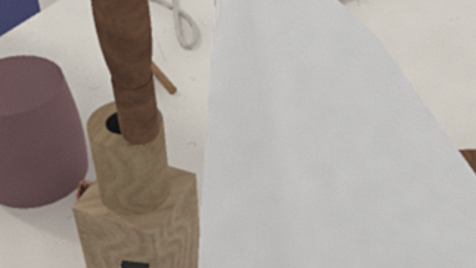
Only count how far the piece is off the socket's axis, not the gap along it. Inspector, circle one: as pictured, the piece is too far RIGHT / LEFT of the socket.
Right
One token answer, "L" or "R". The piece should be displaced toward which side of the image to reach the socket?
L
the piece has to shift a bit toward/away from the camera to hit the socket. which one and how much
away, 8.7 mm
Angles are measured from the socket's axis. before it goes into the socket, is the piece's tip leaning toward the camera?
no
